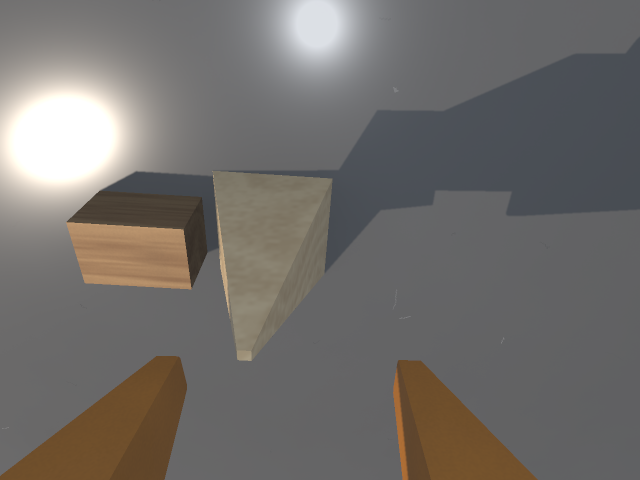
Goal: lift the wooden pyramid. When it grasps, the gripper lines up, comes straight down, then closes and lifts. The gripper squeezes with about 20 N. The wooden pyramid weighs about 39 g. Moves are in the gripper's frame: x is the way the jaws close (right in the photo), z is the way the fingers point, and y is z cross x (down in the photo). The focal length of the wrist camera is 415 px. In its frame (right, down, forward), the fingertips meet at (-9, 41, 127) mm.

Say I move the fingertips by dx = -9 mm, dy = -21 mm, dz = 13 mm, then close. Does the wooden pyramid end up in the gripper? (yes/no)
yes

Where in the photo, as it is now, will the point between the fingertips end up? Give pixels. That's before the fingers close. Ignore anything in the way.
(261, 292)

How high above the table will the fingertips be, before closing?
59 mm
